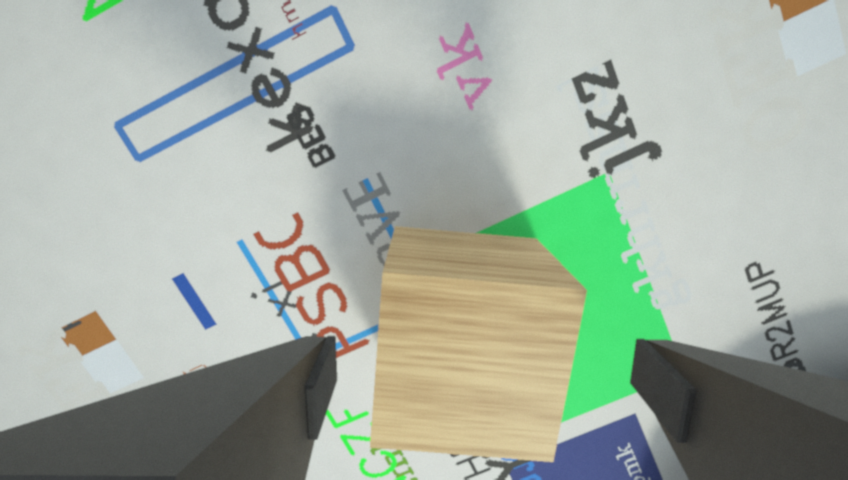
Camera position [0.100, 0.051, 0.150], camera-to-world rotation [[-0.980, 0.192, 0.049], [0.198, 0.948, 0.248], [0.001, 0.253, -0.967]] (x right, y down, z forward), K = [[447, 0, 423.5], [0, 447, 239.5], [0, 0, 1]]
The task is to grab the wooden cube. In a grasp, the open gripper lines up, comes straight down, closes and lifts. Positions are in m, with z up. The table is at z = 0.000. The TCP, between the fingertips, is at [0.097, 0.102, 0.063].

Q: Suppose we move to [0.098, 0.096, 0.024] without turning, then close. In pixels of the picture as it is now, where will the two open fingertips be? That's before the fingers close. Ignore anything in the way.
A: [352, 275] and [567, 277]

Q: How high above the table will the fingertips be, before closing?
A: 0.024 m

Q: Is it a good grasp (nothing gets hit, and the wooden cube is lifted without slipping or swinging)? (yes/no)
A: yes

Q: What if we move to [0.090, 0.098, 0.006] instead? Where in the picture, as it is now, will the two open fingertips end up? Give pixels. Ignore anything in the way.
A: [384, 257] and [574, 259]

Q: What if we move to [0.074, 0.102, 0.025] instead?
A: [435, 279] and [651, 281]

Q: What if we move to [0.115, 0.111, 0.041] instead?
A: [298, 358] and [533, 360]

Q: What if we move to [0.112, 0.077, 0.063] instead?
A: [234, 265] and [547, 269]

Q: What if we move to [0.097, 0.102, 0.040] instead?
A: [353, 313] and [592, 316]

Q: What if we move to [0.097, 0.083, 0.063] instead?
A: [314, 278] and [624, 281]
